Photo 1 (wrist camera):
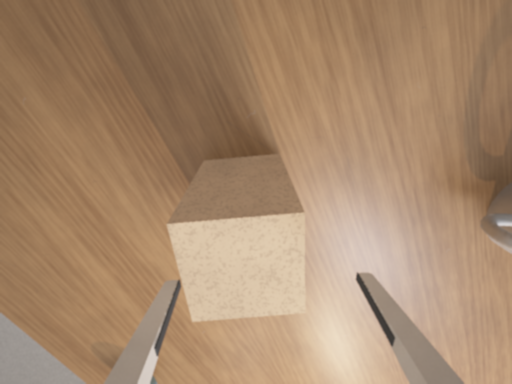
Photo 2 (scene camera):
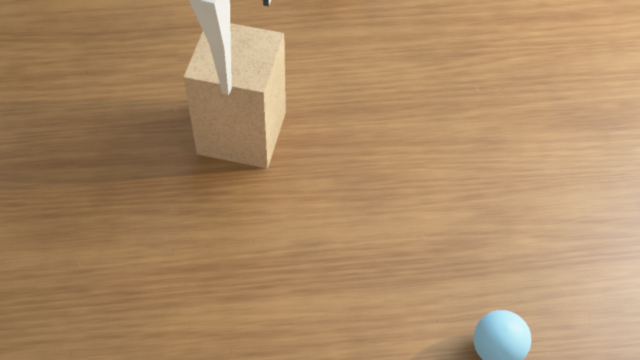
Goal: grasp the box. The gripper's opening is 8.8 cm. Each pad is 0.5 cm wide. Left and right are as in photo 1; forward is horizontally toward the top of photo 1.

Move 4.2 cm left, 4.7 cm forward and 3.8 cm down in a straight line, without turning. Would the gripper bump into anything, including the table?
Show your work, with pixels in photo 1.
Path of the gripper's tip: (268, 279) to (190, 167)
Height above the table: 9.6 cm to 5.8 cm
After 5.1 cm, a finger hits the box at (304, 226).
Answer: Yes.
